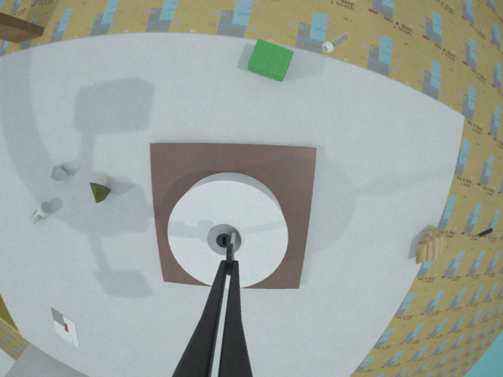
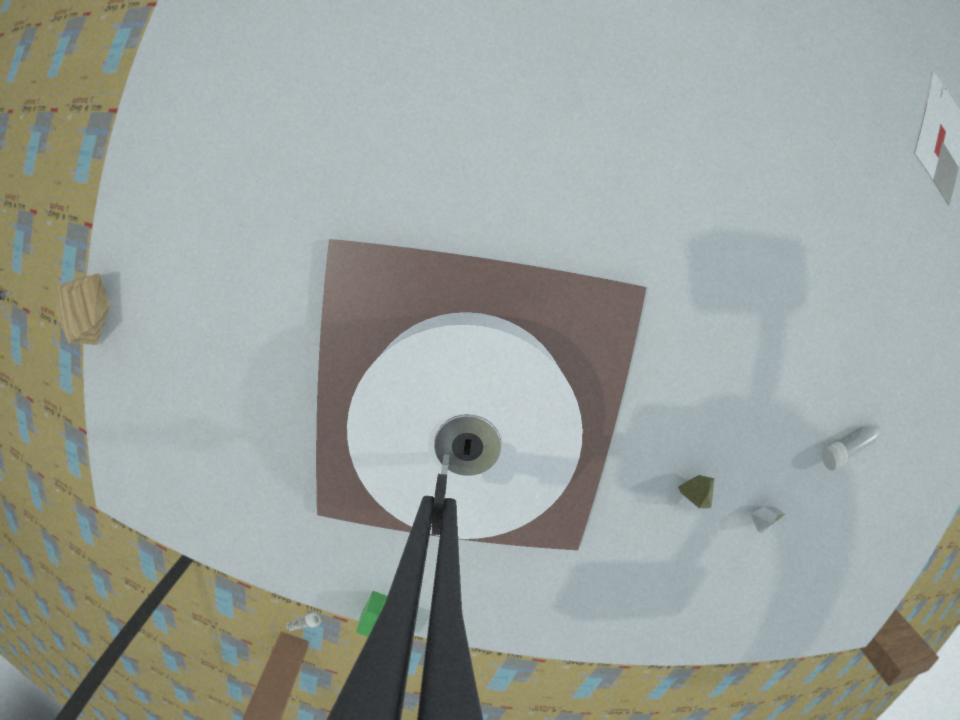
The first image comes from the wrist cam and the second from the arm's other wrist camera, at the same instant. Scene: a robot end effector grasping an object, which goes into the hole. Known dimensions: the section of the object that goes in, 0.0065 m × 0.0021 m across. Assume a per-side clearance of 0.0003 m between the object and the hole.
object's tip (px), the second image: (446, 456)
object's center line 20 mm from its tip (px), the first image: (232, 247)
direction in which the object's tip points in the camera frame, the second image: [0.00, -0.25, 0.97]
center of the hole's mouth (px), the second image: (467, 447)
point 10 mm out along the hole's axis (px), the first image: (222, 247)
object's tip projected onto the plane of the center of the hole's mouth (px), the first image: (234, 234)
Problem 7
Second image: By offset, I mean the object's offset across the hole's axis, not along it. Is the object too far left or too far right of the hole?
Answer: left
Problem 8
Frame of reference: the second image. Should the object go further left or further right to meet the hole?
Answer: right
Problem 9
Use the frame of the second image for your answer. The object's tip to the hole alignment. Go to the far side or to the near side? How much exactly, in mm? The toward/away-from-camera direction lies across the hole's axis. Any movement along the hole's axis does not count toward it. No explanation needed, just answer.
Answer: 5 mm to the near side
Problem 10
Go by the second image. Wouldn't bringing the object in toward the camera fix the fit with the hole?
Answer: Yes
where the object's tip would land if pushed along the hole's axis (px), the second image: (446, 456)
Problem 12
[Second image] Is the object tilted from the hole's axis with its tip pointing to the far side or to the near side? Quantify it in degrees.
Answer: 0°
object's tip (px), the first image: (234, 234)
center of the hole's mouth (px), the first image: (224, 240)
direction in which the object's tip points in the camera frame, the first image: [0.00, -0.25, 0.97]
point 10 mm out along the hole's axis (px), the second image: (466, 458)
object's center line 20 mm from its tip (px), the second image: (442, 481)
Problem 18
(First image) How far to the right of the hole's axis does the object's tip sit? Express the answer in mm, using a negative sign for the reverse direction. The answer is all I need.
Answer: 7
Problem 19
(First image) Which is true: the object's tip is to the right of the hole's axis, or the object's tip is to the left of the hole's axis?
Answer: right
